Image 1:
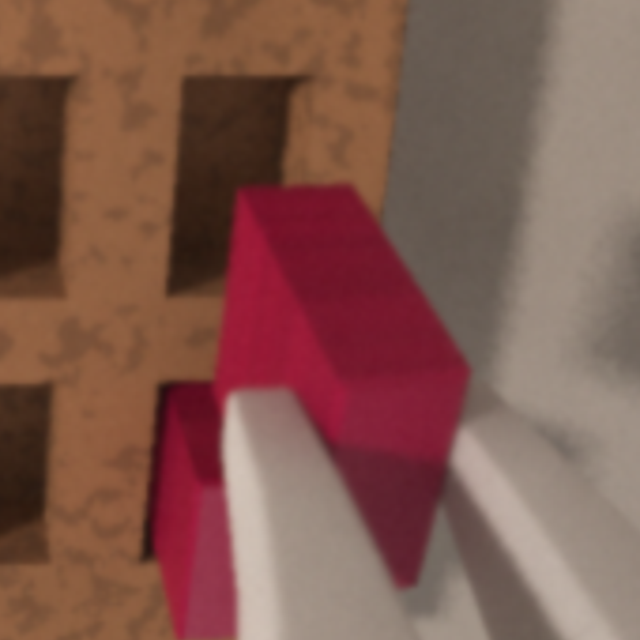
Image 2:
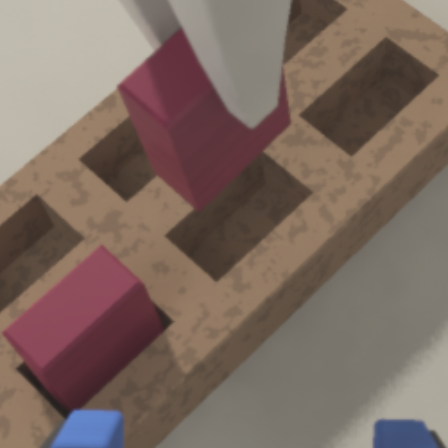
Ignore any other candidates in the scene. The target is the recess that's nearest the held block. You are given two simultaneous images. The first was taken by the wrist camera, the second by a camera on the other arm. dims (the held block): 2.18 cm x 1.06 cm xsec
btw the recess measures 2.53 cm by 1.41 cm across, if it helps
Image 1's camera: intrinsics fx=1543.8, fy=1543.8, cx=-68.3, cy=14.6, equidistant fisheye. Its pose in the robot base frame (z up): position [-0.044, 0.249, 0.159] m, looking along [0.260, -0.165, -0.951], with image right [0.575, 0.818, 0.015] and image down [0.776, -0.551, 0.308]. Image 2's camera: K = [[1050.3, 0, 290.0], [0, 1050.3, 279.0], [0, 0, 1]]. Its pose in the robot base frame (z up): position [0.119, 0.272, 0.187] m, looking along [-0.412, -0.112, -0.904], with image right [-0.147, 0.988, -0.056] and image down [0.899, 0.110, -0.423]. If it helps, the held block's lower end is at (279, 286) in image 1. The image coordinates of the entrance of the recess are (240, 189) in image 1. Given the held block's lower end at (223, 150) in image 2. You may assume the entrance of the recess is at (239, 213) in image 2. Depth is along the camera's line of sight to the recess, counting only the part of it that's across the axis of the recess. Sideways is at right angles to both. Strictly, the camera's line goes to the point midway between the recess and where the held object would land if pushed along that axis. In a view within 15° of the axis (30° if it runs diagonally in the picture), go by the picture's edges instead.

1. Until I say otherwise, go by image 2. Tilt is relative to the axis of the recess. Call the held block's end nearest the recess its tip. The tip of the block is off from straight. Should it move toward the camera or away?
toward
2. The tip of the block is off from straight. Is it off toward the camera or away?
away
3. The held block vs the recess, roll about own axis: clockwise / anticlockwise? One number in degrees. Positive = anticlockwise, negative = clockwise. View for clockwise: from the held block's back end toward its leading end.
0
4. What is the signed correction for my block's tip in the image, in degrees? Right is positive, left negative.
-2°
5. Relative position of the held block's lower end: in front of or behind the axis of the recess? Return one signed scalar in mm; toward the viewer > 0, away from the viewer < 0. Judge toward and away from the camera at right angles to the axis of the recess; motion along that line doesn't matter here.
-0.5
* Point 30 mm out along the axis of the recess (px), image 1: (307, 331)
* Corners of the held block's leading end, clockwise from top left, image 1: (242, 190), (342, 185), (311, 374), (218, 380)
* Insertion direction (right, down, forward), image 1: [-0.01, -0.31, 0.95]
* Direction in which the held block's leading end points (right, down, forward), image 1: [-0.08, -0.38, 0.92]
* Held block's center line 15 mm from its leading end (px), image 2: (211, 106)
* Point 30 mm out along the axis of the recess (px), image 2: (220, 124)
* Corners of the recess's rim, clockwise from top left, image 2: (163, 235), (260, 149), (313, 192), (216, 282)
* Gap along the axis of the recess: 21.5 mm
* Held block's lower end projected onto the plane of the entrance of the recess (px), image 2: (236, 211)
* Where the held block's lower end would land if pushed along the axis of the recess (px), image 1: (234, 189)
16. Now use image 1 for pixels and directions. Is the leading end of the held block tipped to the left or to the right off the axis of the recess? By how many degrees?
1 deg left
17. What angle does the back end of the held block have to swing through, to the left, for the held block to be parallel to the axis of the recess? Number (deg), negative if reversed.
1
